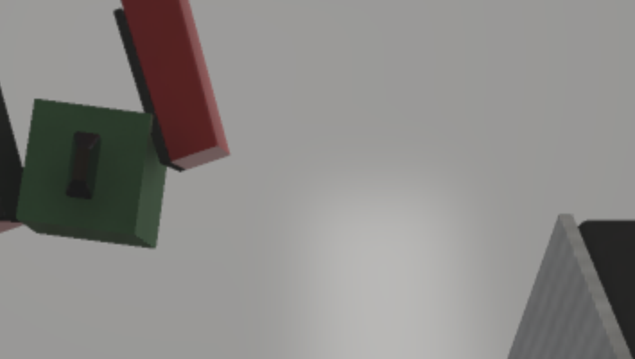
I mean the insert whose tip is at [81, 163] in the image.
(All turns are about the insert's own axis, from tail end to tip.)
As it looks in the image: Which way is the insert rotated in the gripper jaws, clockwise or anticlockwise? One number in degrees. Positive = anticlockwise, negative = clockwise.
-26
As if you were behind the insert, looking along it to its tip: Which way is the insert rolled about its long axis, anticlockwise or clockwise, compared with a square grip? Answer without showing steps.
Anticlockwise
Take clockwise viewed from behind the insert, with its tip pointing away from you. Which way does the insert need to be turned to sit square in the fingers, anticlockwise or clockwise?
Clockwise
